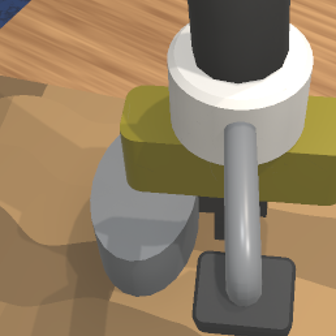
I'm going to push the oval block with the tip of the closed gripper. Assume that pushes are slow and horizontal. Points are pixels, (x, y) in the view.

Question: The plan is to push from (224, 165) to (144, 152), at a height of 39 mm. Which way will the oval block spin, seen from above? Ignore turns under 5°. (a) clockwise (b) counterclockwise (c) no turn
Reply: b

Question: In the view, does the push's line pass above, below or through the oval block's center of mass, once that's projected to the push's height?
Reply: Above it

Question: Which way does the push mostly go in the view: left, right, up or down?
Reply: left
